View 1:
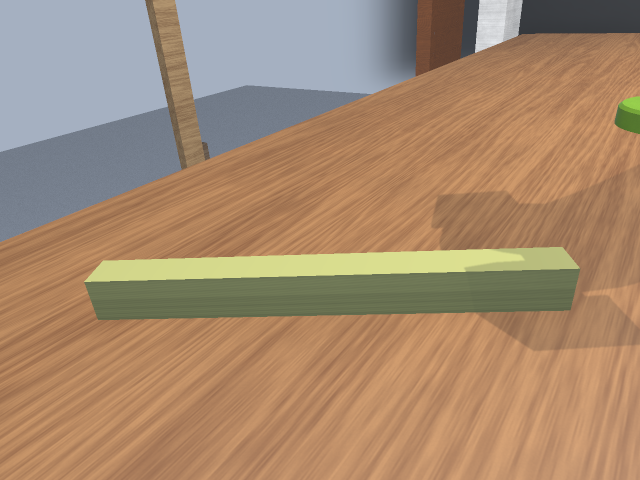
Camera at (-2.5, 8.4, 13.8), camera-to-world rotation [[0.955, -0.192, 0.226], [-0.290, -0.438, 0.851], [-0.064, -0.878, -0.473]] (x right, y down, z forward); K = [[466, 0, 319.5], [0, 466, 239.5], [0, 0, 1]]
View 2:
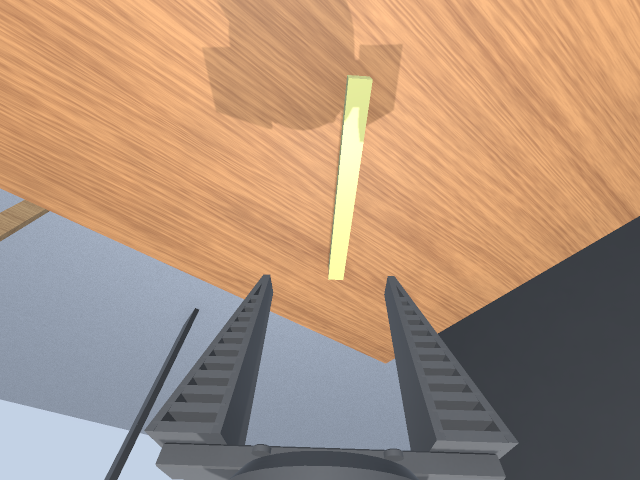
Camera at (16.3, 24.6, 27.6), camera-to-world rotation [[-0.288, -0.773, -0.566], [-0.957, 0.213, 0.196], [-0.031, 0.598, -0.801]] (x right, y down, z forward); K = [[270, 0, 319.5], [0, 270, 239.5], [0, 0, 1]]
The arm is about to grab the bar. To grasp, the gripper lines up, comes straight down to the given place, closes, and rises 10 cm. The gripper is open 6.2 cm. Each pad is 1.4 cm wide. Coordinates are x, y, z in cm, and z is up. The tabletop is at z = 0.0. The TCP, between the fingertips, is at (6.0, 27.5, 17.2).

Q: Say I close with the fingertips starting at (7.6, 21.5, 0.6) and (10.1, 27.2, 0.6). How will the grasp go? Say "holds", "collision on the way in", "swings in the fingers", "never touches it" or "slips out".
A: holds
